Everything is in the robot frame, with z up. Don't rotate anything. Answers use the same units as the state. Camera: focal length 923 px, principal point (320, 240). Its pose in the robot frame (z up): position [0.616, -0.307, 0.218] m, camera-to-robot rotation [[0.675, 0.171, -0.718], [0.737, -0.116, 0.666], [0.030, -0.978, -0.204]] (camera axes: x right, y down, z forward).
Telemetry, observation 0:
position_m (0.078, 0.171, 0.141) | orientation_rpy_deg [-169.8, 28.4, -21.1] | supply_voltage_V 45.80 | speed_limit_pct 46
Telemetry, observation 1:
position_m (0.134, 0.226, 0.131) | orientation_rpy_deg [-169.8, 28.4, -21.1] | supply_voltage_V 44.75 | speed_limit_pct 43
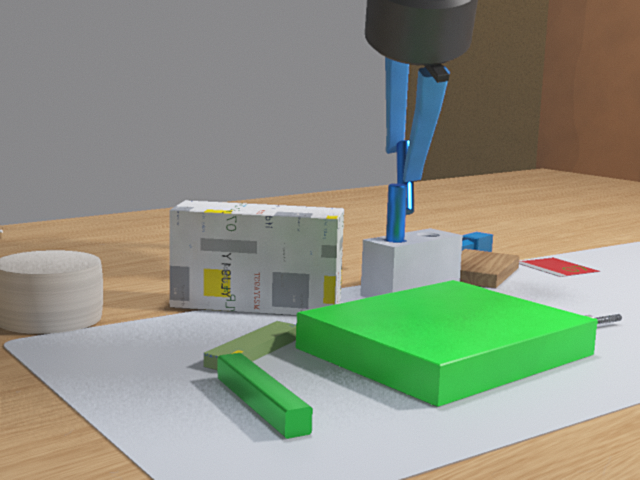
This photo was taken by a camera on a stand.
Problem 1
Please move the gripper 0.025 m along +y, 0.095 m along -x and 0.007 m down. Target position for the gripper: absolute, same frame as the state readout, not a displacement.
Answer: (0.039, 0.251, 0.124)
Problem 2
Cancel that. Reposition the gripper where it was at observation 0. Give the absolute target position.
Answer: (0.078, 0.171, 0.141)
